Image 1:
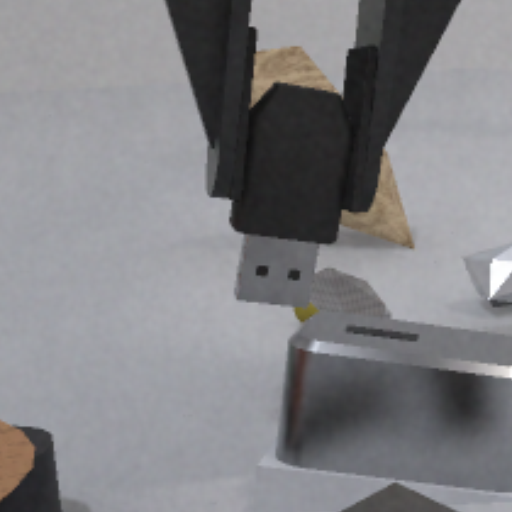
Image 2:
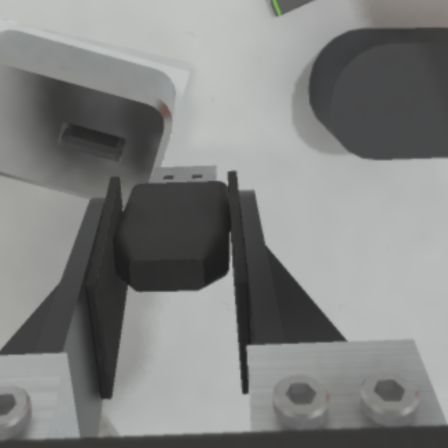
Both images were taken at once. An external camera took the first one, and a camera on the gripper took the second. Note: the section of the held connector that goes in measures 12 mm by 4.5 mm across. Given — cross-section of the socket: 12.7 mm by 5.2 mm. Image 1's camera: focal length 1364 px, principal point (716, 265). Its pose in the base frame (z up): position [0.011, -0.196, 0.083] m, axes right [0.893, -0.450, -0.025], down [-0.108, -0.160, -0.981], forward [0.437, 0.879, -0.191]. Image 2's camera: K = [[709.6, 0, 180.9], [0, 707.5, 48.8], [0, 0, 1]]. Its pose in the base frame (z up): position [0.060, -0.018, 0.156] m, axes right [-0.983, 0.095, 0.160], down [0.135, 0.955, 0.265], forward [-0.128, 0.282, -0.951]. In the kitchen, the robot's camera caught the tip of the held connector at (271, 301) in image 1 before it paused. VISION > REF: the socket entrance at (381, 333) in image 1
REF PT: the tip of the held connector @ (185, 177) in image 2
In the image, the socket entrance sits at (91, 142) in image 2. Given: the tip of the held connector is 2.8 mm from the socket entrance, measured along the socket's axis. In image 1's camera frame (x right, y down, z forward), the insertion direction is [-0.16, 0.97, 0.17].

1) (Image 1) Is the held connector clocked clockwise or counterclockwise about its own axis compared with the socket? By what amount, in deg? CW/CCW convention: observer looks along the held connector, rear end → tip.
19.6° counterclockwise
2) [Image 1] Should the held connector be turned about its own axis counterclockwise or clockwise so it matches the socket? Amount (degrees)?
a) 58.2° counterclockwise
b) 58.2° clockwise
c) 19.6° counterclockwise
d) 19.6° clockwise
d
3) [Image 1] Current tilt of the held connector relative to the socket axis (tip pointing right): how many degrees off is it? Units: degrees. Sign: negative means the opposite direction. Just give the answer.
-3.3
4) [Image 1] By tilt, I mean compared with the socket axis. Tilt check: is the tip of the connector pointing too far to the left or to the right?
left
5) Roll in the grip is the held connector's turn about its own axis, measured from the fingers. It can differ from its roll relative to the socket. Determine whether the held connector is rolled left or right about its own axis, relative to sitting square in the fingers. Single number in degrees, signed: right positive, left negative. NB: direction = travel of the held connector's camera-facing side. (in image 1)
0.0
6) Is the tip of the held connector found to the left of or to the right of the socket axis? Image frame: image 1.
left
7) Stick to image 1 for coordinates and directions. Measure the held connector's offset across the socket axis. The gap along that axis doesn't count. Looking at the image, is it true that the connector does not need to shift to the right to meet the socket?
No
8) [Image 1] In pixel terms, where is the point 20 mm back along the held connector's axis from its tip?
(290, 188)
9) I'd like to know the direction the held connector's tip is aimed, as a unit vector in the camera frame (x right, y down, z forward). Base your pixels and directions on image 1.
[-0.22, 0.96, 0.17]
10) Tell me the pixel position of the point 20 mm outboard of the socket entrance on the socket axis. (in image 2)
(74, 183)
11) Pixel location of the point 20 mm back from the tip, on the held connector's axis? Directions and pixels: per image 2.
(177, 222)
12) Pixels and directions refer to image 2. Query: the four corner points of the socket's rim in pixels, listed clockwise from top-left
(63, 121), (126, 138), (119, 162), (56, 145)
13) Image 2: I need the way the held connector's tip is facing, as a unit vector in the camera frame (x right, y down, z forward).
[0.08, -0.20, 0.98]
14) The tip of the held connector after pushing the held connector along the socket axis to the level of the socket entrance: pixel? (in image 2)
(186, 171)
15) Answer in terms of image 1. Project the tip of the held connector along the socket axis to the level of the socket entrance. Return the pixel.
(269, 316)
